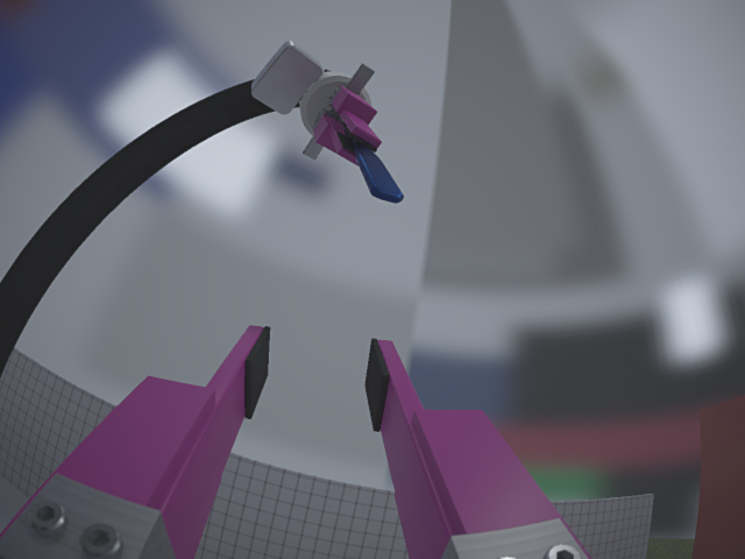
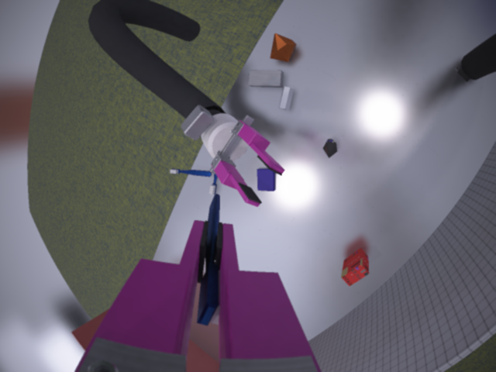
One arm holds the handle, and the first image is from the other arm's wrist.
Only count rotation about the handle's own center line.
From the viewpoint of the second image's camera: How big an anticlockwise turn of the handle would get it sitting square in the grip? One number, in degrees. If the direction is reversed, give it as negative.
15.6
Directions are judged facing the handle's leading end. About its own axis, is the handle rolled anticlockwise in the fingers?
Yes
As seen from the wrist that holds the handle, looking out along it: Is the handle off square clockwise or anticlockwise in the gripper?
Clockwise
